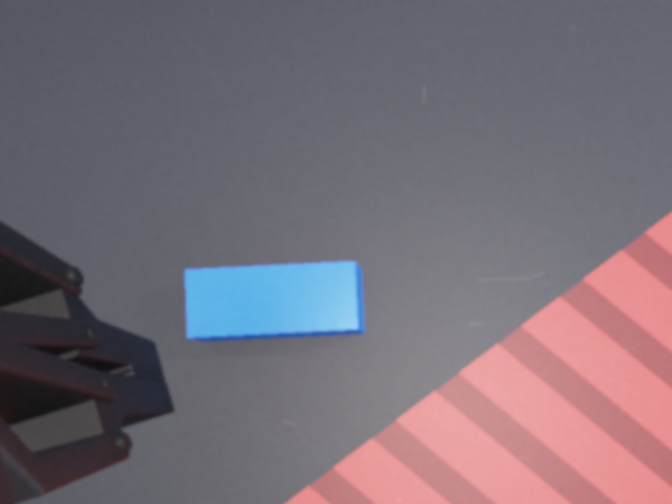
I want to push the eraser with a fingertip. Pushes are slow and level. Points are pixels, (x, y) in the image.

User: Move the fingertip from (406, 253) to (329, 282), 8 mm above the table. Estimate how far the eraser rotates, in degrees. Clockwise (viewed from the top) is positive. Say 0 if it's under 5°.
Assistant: 0
